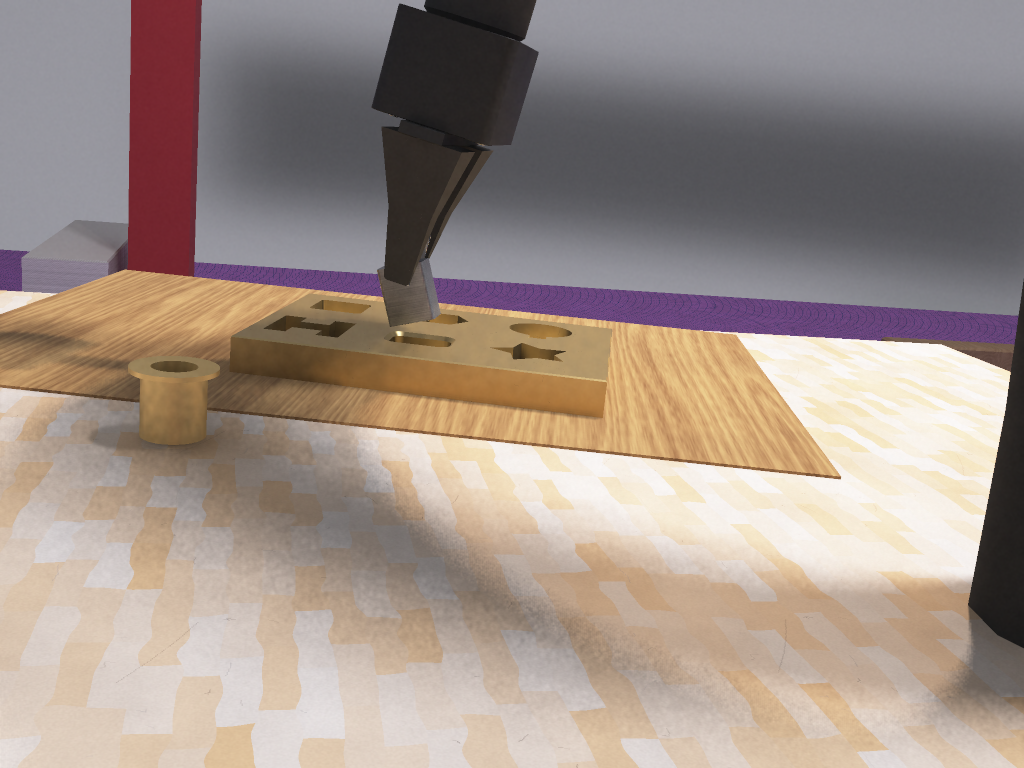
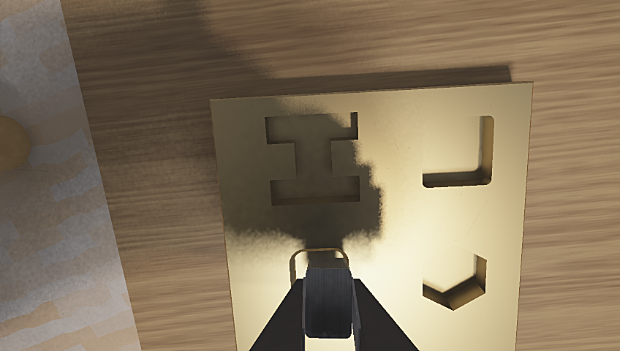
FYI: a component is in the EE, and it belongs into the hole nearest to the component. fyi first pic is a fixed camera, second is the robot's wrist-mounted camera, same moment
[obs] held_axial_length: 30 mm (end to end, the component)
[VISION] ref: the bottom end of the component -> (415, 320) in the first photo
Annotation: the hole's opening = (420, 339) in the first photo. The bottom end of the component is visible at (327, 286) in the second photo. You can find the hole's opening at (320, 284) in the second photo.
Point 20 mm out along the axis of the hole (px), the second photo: (320, 308)
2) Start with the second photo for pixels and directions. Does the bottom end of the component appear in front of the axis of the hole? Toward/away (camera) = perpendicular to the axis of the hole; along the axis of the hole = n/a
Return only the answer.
Yes
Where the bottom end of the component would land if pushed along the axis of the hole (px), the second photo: (326, 276)
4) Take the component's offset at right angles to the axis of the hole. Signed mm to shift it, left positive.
3.1 mm
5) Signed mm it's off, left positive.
-3.1 mm
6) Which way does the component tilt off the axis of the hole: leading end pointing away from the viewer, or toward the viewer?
Away
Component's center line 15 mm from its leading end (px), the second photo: (327, 294)
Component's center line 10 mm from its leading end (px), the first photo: (411, 301)
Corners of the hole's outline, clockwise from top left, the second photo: (292, 253), (344, 251), (346, 313), (297, 315)
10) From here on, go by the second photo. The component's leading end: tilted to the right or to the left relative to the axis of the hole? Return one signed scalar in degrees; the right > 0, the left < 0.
0
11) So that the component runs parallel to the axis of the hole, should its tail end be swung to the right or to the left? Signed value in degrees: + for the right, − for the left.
0
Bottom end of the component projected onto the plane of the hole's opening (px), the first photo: (414, 337)
